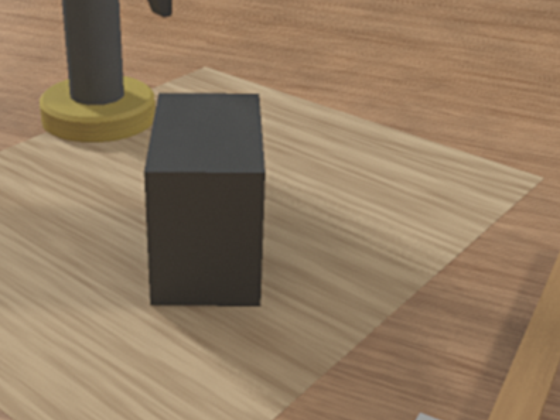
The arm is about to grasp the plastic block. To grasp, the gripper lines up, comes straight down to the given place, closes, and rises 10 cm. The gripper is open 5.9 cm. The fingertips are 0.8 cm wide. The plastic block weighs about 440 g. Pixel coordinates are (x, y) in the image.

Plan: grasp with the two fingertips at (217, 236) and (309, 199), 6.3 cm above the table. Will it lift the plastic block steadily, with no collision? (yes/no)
no
